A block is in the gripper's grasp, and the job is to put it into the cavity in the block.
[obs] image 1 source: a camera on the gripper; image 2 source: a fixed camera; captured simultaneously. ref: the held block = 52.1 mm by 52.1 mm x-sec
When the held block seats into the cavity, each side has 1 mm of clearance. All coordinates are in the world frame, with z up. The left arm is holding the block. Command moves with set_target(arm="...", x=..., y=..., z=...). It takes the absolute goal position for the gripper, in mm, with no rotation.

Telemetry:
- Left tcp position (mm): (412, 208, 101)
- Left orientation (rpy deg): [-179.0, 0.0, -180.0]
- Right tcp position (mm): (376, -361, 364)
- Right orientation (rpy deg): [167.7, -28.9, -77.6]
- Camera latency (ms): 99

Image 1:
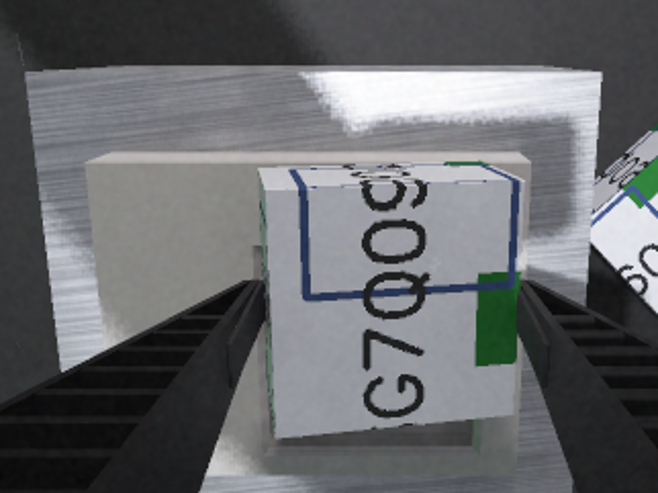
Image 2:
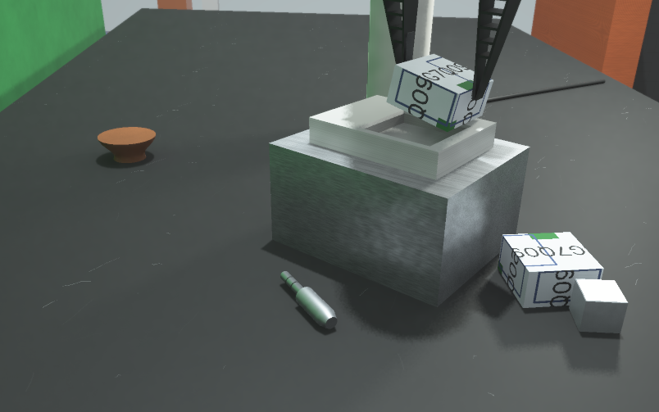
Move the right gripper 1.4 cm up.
set_target(arm="right", x=376, y=-361, z=378)
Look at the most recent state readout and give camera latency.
99 ms
